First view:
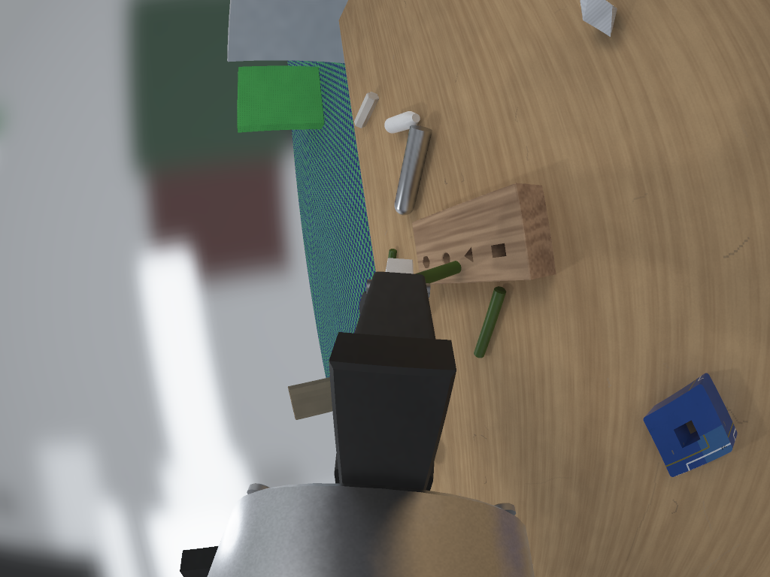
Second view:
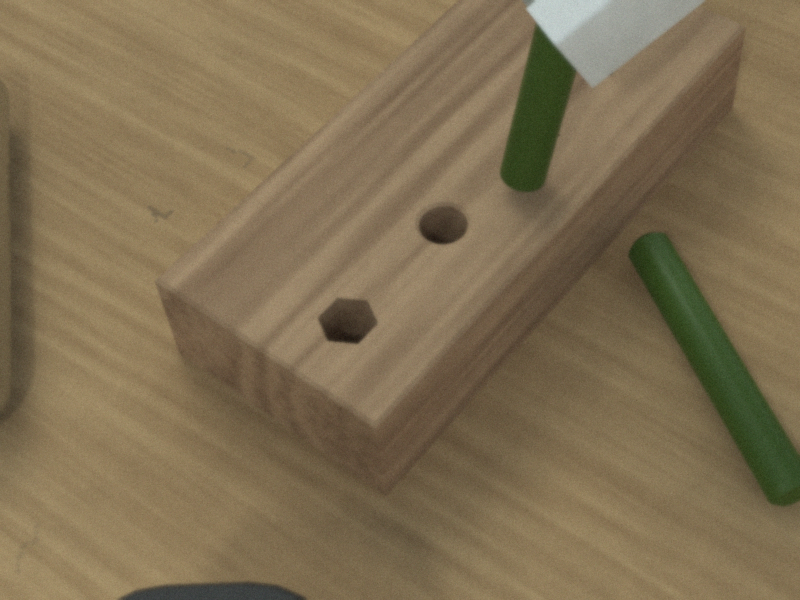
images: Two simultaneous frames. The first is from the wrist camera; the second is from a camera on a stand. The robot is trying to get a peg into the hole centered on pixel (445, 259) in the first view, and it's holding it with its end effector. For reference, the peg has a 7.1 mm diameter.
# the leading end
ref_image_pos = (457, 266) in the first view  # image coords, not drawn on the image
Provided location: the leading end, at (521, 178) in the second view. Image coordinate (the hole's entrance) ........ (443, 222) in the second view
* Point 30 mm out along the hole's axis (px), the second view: (433, 81)
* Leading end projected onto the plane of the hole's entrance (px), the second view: (521, 185)
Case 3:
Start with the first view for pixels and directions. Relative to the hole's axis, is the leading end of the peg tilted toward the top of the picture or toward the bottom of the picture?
Up
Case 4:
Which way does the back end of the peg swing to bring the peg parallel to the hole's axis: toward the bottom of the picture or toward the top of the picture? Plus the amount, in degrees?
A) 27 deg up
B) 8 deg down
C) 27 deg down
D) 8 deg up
D
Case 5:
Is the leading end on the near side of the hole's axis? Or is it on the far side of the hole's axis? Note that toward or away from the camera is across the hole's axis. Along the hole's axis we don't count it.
Near side
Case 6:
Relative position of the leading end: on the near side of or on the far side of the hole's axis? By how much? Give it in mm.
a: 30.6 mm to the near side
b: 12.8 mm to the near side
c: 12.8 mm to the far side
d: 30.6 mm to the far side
b
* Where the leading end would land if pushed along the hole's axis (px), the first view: (460, 266)
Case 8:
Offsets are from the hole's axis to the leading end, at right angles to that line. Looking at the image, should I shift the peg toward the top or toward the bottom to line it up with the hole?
Shift it toward the top of the image.
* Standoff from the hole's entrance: 1.7 mm
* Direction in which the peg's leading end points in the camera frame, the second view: [-0.11, 0.59, 0.80]
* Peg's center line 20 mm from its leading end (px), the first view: (430, 275)
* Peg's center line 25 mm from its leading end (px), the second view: (553, 59)
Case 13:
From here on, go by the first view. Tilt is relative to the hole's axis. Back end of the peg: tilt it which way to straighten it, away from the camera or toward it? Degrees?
Away from the camera, 6°
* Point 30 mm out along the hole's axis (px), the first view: (400, 264)
